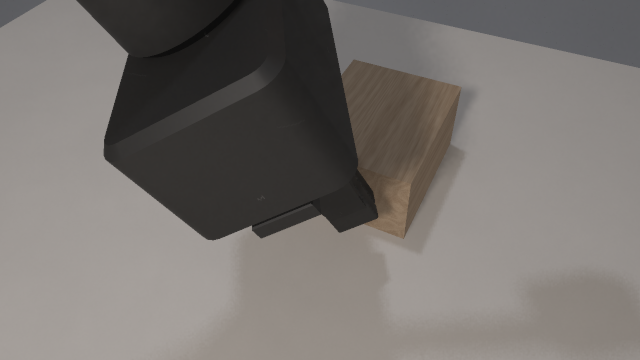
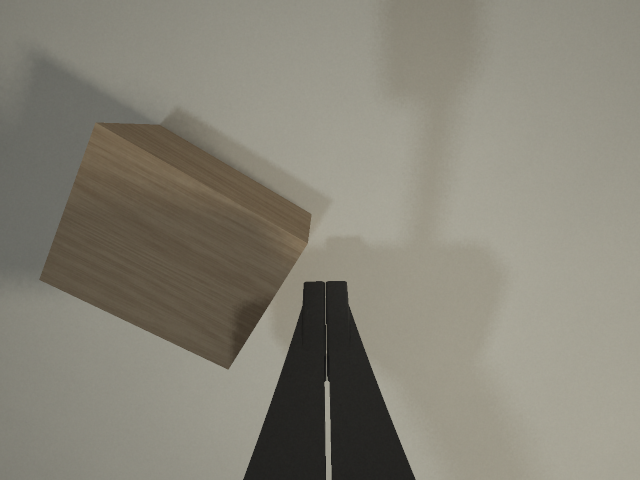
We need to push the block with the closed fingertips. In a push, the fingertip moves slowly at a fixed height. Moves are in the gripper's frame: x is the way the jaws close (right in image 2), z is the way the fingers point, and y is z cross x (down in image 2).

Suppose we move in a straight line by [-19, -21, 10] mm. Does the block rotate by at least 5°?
Yes.

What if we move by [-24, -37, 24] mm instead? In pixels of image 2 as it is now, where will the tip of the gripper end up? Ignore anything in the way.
[256, 181]
